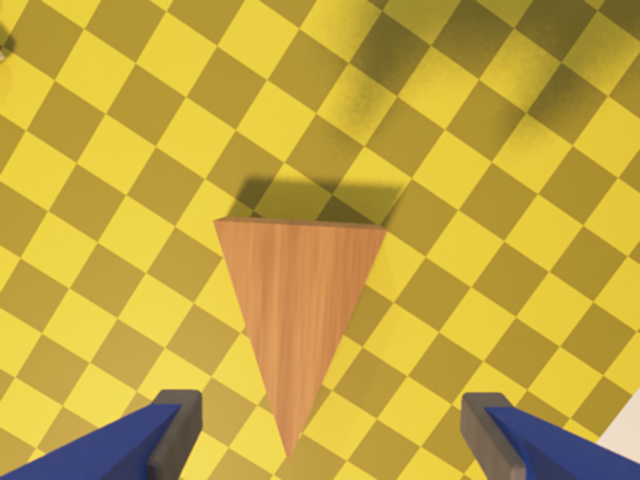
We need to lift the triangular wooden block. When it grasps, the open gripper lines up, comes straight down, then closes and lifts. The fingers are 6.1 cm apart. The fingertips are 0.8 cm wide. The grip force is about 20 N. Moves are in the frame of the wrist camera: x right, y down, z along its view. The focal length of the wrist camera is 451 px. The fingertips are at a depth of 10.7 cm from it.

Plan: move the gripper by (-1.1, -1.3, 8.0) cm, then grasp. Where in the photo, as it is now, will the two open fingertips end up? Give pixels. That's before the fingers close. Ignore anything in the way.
(226, 306) and (373, 308)

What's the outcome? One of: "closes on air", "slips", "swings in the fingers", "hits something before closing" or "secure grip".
closes on air

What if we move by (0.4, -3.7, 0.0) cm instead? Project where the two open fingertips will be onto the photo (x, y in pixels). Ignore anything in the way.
(219, 256) and (476, 258)
